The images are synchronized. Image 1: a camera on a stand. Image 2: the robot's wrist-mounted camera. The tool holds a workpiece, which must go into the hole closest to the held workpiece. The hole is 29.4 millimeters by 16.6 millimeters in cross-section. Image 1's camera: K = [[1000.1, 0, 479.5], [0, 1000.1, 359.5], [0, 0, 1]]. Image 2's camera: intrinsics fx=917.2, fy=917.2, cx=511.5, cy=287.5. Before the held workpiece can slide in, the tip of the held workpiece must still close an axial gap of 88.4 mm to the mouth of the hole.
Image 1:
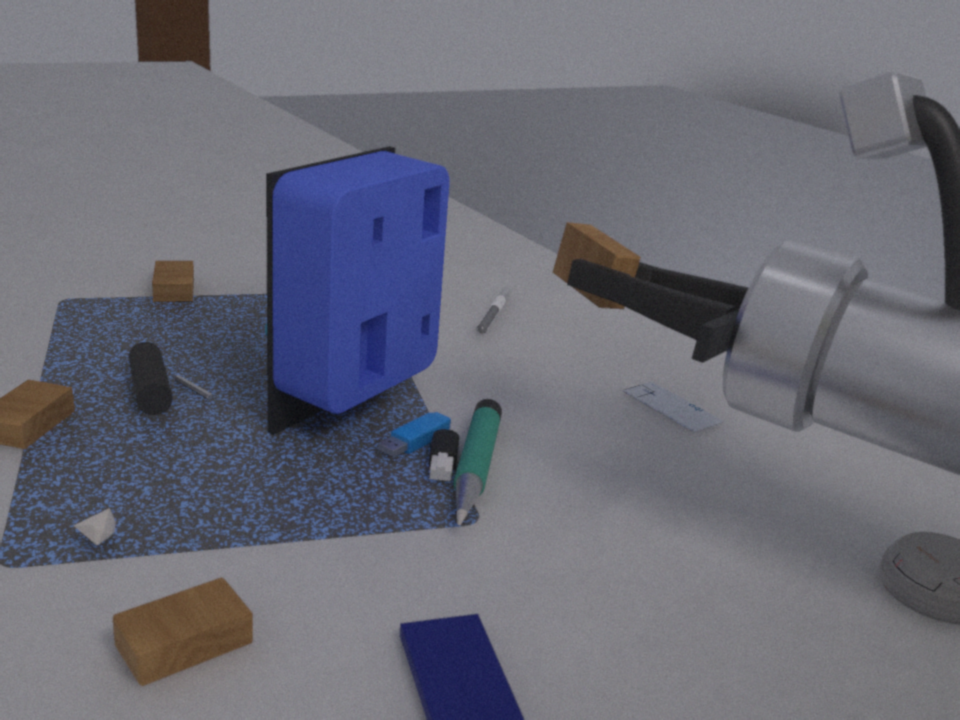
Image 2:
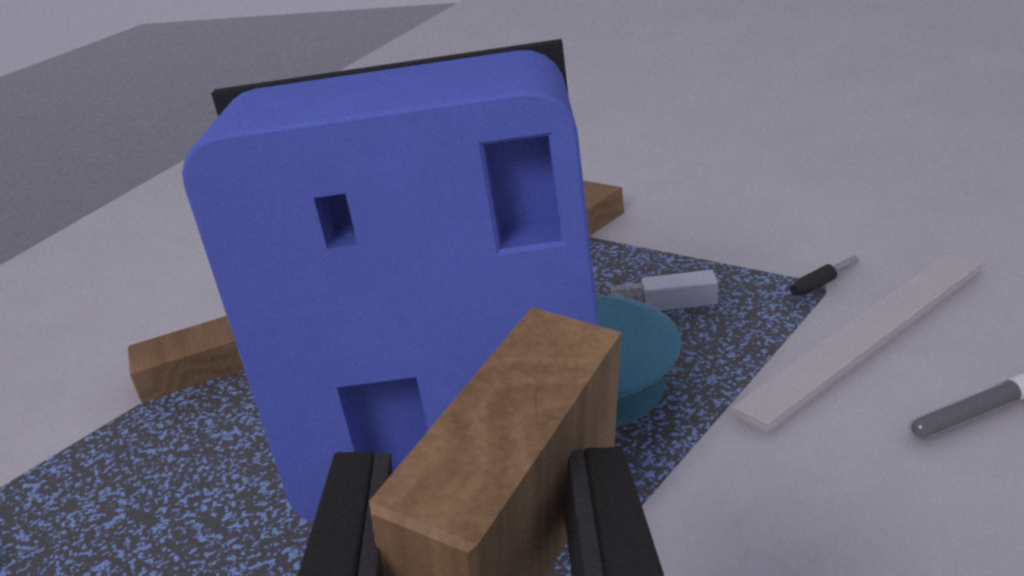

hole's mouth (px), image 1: x=432, y=213
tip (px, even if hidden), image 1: x=570, y=247
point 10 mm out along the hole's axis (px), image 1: x=446, y=217
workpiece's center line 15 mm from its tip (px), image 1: x=585, y=258
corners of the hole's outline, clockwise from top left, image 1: x=425, y=190, x=443, y=185, x=439, y=234, x=422, y=240
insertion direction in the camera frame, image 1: [-0.82, -0.30, 0.48]
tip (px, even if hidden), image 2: x=576, y=383
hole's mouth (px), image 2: x=523, y=195
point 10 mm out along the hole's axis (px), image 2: x=525, y=210
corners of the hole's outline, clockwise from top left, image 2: x=483, y=146, x=548, y=137, x=562, y=242, x=500, y=250
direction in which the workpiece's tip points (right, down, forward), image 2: [0.46, -0.51, 0.73]
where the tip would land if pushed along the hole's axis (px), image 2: x=547, y=191
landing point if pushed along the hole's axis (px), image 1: x=439, y=210
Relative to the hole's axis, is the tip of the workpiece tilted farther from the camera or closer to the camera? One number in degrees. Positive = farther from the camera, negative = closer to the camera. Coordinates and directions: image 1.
27
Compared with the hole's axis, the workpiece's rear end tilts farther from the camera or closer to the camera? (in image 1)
closer
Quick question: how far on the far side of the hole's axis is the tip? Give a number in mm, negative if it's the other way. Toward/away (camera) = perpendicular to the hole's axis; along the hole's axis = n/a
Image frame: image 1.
5.8
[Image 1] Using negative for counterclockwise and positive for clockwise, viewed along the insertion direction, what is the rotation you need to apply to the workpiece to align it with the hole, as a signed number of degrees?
-8°
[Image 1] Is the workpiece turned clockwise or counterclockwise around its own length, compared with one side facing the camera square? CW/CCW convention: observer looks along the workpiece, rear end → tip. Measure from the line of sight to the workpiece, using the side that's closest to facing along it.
counterclockwise
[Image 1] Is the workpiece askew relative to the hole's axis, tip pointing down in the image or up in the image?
up
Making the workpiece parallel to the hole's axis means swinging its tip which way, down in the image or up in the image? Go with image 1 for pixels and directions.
down
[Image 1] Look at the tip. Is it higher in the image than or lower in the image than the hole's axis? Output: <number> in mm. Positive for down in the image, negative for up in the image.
-2.3
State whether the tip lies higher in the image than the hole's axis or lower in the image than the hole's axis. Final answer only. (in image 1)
higher
